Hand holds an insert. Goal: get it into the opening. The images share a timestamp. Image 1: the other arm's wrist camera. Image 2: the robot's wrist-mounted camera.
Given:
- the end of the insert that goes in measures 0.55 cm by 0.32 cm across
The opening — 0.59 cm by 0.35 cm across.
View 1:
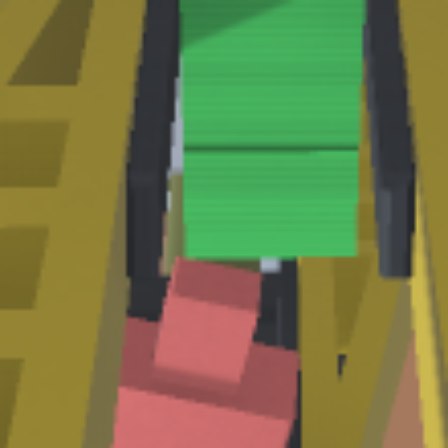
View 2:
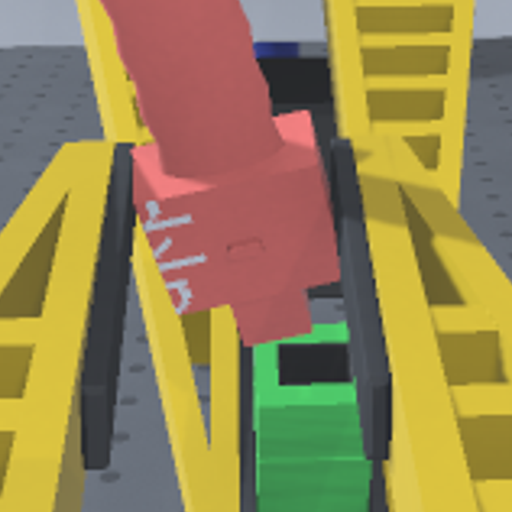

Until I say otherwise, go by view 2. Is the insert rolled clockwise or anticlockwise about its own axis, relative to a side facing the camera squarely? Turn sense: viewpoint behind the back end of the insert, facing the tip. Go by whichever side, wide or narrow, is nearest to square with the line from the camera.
clockwise
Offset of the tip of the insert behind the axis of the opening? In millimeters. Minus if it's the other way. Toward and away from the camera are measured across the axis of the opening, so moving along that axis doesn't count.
-1.9
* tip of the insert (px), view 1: (217, 284)
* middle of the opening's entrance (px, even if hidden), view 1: (270, 206)
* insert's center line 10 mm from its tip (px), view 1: (187, 395)
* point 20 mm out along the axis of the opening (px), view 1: (269, 433)
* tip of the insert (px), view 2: (277, 323)
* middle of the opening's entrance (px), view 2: (314, 363)
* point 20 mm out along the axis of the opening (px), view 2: (321, 215)
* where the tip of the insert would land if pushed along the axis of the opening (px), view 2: (276, 382)
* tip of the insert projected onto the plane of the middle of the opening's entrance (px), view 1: (216, 184)
